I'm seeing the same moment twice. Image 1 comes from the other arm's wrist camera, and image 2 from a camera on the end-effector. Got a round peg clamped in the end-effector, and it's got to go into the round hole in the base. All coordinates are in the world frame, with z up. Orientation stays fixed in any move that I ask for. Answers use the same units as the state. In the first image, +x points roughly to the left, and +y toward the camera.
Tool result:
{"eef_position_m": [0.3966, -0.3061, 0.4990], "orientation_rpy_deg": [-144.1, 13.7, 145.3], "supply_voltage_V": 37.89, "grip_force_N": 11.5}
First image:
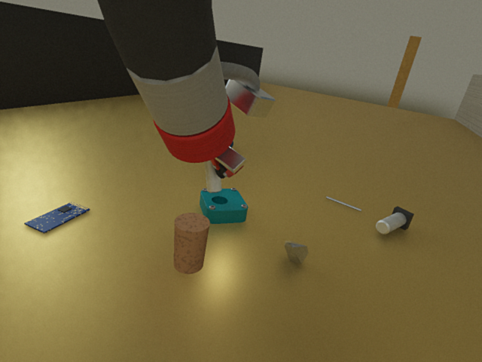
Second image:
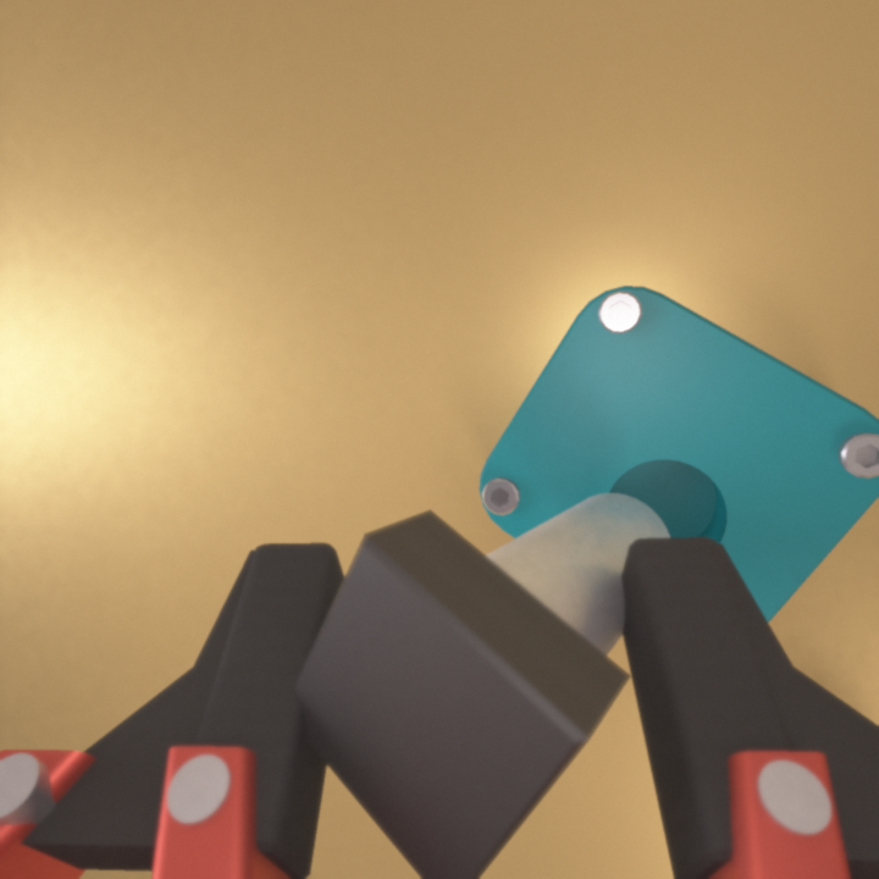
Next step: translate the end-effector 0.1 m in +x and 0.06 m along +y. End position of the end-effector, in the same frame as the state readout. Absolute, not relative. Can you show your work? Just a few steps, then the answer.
Now at [0.3966, -0.3061, 0.4990]
Move by [0.1000, 0.0600, 0.0000]
x: 0.3966 + 0.1000 = 0.4966
y: -0.3061 + 0.0600 = -0.2461
z: 0.4990 + 0.0000 = 0.4990
So: [0.4966, -0.2461, 0.4990]
